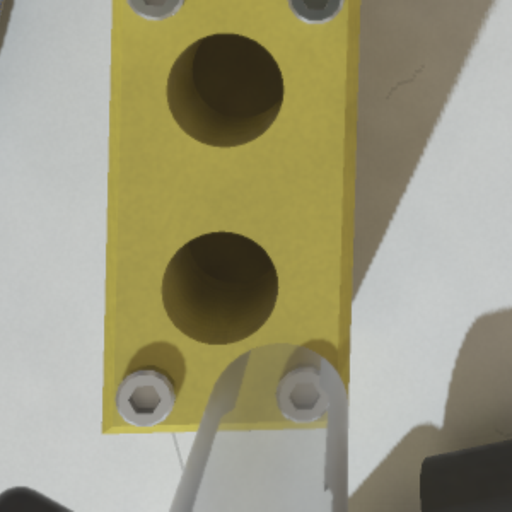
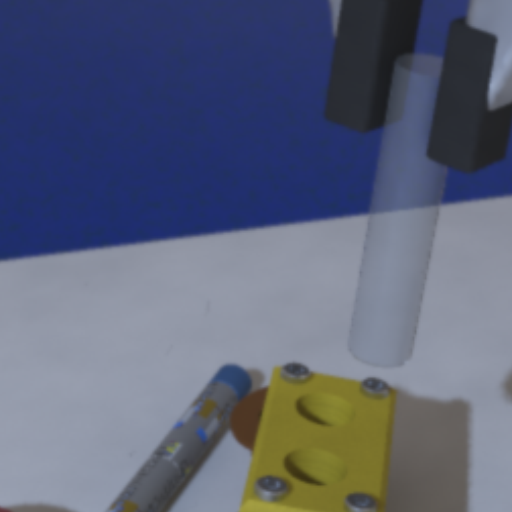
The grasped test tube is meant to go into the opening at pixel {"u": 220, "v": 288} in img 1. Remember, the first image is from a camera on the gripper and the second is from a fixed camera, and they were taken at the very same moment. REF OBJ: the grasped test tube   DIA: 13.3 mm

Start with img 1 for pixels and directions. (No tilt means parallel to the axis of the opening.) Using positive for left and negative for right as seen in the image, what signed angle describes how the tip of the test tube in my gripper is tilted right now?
-2°
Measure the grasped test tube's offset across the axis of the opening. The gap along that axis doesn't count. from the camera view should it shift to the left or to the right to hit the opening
to the left
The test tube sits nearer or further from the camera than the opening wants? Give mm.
Further, 2 mm.
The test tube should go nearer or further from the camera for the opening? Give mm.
Nearer, 2 mm.
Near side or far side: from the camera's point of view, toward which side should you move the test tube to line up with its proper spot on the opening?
Near side
